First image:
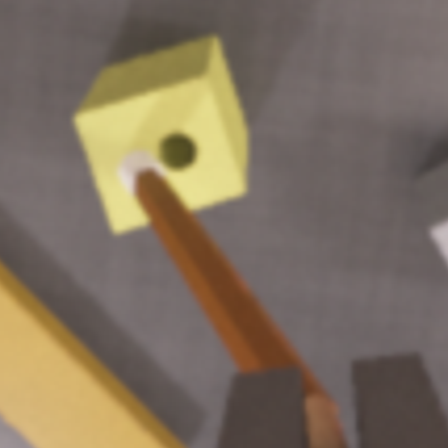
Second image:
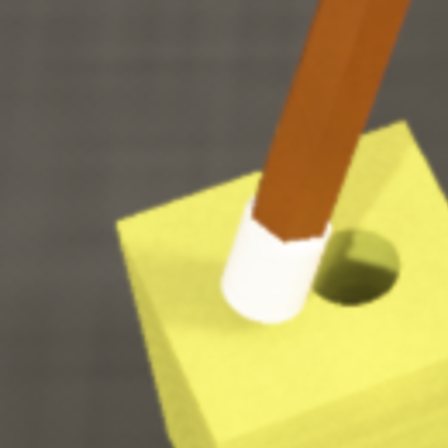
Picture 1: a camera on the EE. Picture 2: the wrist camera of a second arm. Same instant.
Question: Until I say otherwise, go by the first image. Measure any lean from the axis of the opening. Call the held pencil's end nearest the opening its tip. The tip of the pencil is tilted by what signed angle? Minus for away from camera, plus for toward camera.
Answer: -8°
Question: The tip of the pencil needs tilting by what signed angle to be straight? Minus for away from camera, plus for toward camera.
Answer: +8°
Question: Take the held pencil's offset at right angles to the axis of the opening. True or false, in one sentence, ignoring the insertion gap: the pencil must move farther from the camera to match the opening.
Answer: False, it must not move farther from the camera.
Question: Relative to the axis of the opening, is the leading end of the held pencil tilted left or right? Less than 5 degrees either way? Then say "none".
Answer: Left
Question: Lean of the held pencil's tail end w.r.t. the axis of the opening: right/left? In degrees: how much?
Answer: 17 degrees right
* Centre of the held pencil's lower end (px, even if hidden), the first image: (137, 167)
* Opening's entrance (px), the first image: (177, 151)
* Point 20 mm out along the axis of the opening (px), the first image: (168, 189)
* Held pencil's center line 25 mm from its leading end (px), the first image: (164, 208)
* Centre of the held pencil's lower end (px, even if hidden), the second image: (261, 295)
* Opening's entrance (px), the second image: (352, 267)
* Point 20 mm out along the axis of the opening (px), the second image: (332, 128)
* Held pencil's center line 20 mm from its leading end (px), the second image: (312, 148)
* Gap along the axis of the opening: 1.0 mm
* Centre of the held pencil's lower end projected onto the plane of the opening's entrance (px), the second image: (262, 302)
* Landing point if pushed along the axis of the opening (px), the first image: (137, 165)
